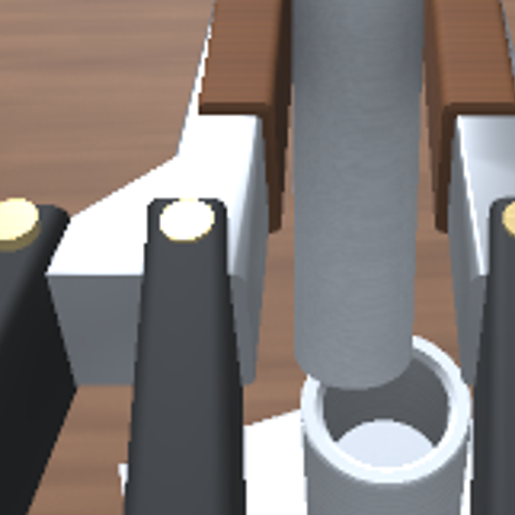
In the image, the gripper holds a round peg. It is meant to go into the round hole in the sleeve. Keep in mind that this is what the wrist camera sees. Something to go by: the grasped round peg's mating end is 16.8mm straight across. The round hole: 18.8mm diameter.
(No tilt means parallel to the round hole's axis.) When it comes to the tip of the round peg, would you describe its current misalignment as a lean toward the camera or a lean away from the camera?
Toward

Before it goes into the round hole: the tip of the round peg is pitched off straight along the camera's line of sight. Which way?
Toward the lens

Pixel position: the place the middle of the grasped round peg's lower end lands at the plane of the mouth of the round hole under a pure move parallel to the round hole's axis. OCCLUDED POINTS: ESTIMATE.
(353,391)

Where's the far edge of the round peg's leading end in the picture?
(354,332)

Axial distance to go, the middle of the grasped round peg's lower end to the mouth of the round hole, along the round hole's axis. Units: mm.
7.8 mm

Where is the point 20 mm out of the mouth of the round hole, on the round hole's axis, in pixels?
(388,321)

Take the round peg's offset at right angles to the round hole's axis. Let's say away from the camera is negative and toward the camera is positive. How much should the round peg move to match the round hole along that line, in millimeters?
+1.9 mm

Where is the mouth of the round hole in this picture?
(386,403)

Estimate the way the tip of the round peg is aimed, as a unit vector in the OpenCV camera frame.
[-0.01, 0.94, 0.33]

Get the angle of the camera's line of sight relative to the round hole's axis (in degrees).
31°

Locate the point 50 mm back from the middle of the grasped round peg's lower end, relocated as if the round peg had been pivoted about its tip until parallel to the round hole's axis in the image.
(352,107)
